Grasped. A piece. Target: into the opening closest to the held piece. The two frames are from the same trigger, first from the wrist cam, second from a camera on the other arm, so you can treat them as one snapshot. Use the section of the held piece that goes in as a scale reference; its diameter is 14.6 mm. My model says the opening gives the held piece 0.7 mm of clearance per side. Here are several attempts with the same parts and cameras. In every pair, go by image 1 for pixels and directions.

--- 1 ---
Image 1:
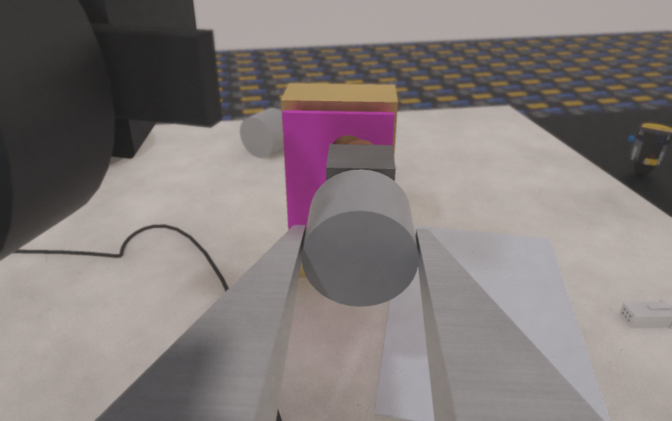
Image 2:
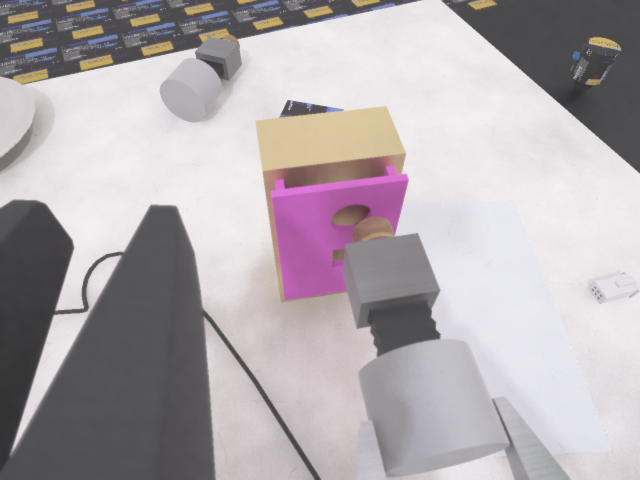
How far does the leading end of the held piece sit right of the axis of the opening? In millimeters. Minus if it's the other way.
+5.2
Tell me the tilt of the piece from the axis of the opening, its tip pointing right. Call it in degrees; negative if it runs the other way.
0
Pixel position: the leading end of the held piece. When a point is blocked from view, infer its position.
(360, 154)

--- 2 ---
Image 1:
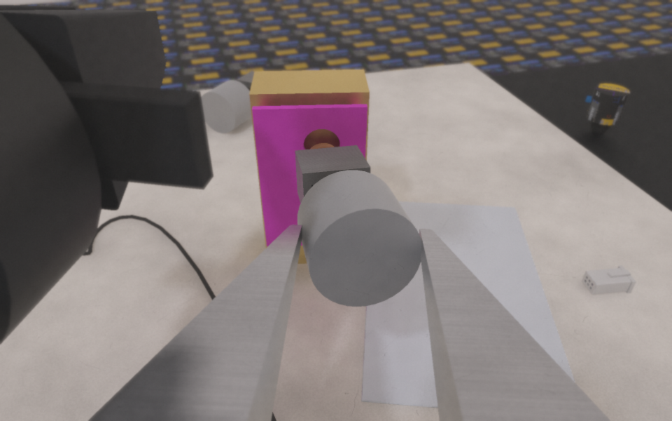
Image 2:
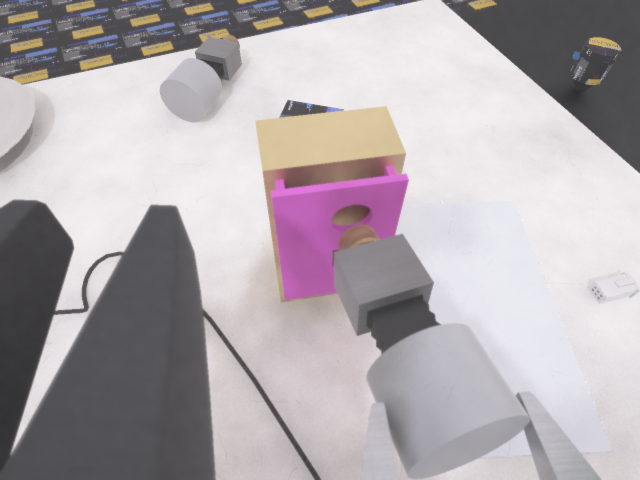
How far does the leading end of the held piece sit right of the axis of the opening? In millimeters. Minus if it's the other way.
-0.1
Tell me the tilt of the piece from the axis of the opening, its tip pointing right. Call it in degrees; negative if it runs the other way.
-9
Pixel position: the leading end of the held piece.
(322, 158)

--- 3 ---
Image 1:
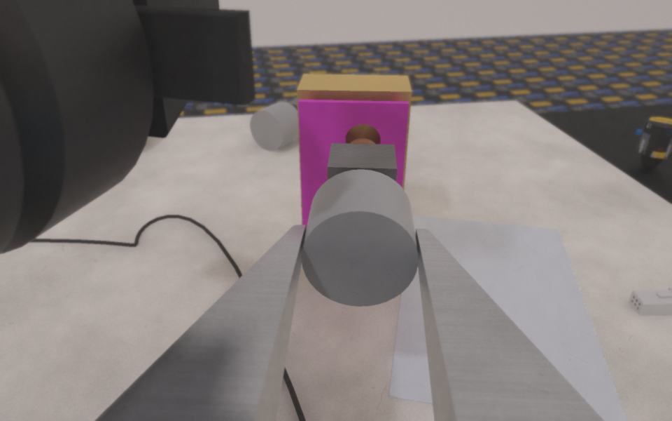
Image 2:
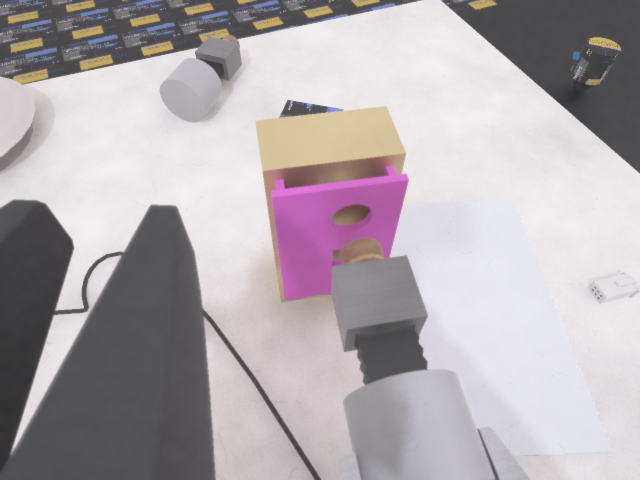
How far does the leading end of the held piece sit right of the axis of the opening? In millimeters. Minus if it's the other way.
0.0
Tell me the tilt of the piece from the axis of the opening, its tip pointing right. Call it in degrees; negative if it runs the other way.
0
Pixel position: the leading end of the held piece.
(362, 153)

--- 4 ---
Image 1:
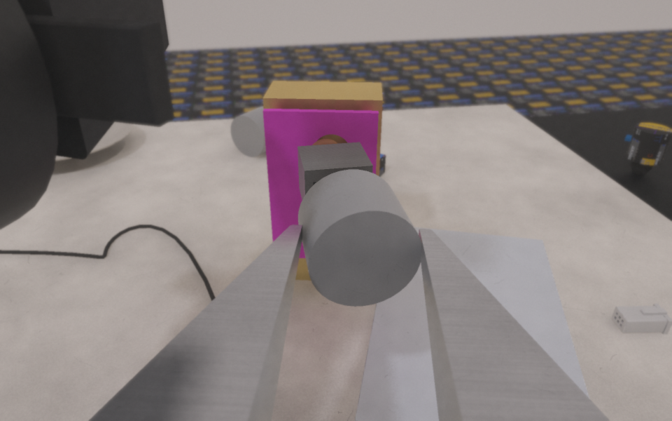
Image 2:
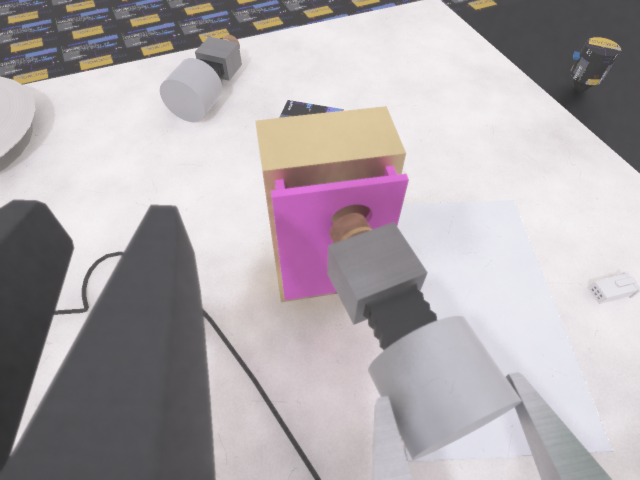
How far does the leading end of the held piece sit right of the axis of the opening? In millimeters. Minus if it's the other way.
-2.7
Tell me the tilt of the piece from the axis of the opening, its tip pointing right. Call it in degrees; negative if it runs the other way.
-13
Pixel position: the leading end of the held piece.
(324, 154)
